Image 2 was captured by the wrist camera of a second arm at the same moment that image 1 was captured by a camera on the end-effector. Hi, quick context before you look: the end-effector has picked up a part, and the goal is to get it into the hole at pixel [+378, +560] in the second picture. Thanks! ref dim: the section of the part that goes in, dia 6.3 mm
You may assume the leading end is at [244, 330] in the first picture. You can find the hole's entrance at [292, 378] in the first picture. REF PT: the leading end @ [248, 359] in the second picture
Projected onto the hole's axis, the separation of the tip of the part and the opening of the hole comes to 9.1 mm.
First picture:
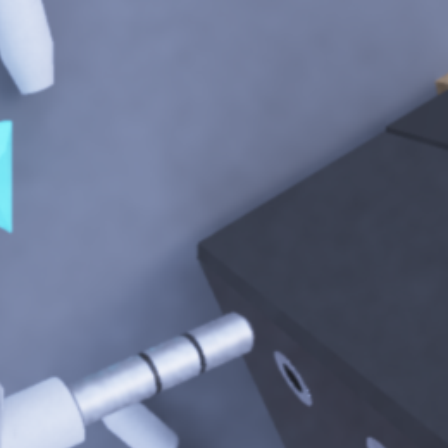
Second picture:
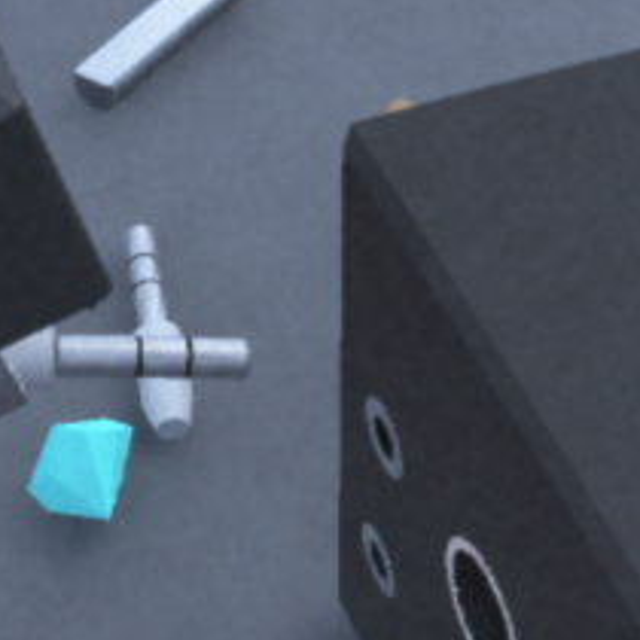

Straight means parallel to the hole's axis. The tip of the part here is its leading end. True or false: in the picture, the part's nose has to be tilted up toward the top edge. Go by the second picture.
True
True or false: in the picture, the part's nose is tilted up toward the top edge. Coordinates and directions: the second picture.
False
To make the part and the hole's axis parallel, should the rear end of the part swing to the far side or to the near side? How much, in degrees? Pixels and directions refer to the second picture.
far side, 1 degree
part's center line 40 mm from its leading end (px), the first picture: [4, 437]
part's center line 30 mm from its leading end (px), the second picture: [51, 355]
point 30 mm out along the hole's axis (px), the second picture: [195, 625]
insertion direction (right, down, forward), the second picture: [0.92, -0.34, 0.19]
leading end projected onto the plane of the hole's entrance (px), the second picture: [303, 341]
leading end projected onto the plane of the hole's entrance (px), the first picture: [298, 298]
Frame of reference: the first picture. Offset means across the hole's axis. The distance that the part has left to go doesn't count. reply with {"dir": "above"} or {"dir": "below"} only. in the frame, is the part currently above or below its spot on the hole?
{"dir": "above"}
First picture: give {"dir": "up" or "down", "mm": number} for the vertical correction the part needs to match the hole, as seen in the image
{"dir": "down", "mm": 10.9}
